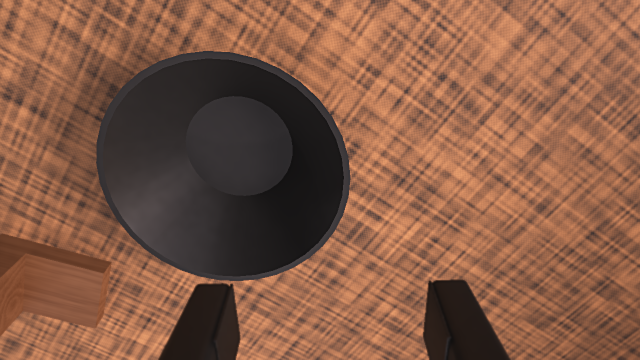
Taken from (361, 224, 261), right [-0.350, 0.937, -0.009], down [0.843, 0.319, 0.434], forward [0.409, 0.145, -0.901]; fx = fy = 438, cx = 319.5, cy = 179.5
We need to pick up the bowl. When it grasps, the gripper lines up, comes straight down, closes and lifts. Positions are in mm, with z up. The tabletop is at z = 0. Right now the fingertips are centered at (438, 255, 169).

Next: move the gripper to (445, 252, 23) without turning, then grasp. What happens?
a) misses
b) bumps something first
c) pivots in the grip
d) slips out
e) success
c

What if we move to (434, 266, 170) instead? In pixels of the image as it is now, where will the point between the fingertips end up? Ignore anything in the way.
(373, 312)

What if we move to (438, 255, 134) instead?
(329, 238)

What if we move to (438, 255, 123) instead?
(329, 221)

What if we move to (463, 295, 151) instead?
(413, 358)
